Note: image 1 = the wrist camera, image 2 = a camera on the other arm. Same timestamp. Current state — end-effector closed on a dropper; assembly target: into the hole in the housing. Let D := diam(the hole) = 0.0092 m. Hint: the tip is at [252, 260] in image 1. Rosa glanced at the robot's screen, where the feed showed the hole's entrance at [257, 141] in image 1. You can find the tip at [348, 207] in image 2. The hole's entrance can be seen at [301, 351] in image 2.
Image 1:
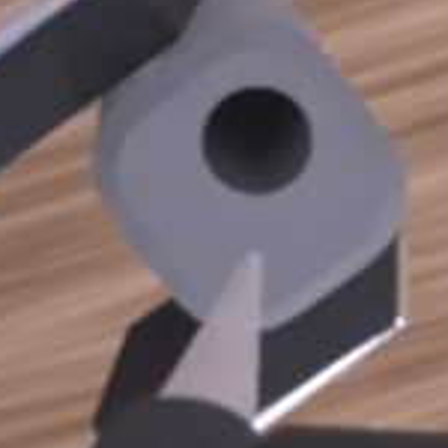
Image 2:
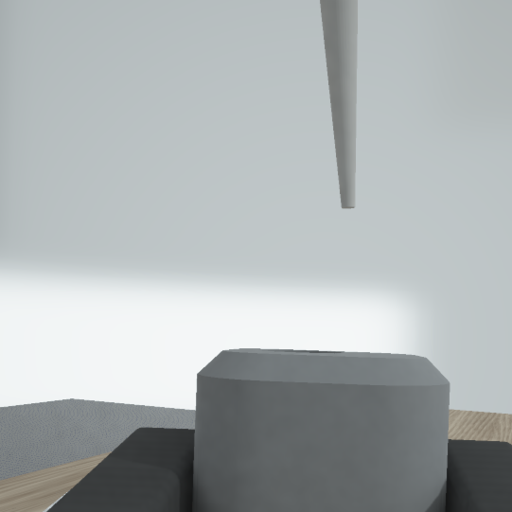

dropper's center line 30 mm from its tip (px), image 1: [215, 384]
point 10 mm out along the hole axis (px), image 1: [264, 165]
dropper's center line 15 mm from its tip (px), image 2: [341, 49]
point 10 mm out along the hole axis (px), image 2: [305, 258]
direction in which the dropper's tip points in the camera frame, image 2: [0.05, 0.99, 0.10]
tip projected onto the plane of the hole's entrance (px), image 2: [342, 354]
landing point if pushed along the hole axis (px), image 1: [243, 216]

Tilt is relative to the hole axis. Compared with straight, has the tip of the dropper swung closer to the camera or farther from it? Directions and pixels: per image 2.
farther

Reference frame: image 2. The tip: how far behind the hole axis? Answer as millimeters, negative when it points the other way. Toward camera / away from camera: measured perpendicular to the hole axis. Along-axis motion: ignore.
-5

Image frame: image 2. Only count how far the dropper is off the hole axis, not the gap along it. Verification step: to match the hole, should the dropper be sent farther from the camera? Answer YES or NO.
YES

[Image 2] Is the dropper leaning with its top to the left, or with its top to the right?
Top to the left

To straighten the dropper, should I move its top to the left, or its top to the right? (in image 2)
Top to the right

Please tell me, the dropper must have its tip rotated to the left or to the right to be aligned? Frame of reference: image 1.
To the left.

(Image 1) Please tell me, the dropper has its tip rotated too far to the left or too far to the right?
Too far to the right.

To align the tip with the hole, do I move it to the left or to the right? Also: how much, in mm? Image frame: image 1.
right, 1 mm

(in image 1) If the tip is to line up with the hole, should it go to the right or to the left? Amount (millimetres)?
right, 1 mm
